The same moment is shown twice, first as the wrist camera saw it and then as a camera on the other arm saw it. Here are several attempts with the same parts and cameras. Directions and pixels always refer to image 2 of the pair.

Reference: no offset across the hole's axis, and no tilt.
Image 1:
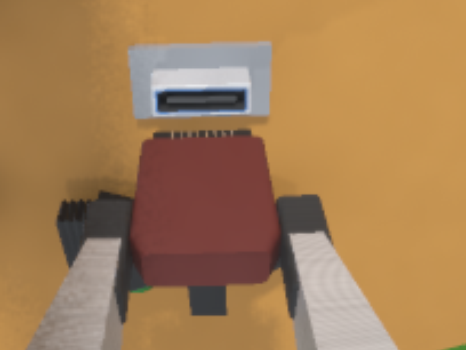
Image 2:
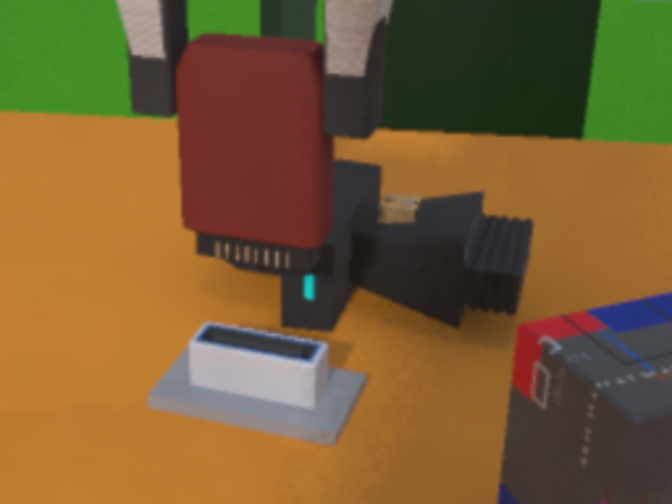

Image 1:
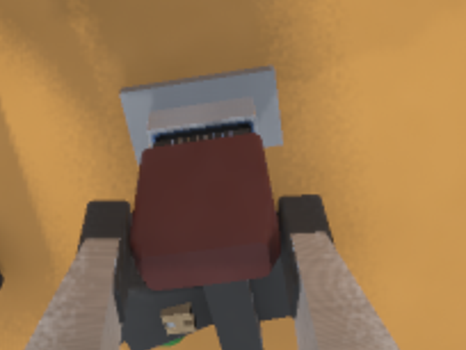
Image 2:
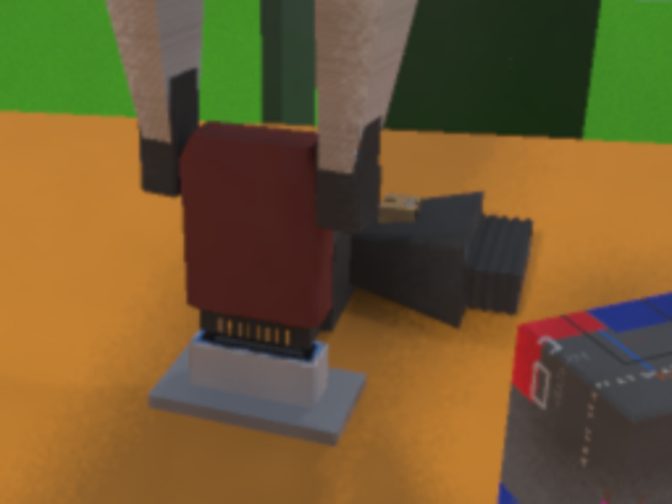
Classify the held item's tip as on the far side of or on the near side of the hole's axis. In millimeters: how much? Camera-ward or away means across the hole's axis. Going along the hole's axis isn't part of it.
0.0 mm
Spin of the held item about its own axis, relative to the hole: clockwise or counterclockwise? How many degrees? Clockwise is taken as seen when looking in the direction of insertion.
0°
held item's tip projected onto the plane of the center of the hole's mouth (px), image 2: (258, 342)

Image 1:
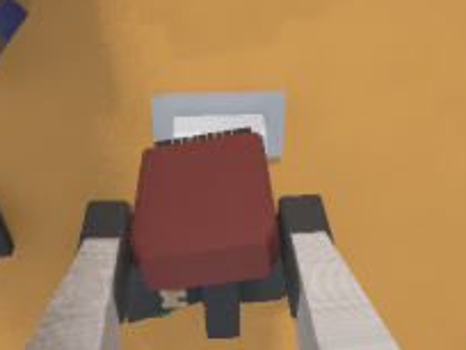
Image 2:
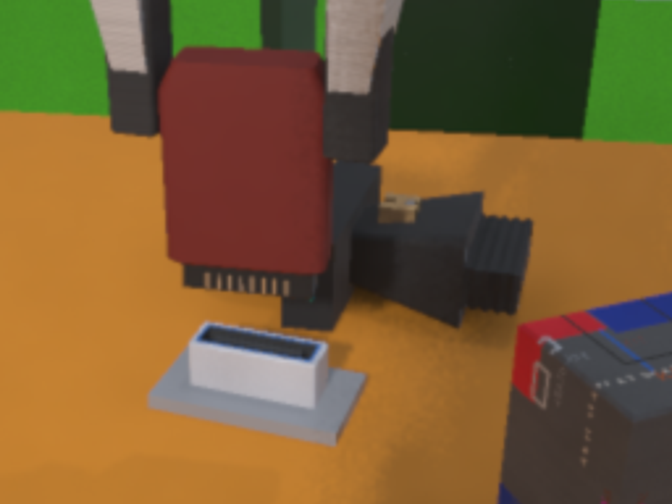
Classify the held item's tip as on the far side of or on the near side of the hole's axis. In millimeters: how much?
near side, 19.6 mm
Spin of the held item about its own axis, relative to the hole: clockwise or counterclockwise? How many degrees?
counterclockwise, 9°
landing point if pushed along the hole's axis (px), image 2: (251, 388)
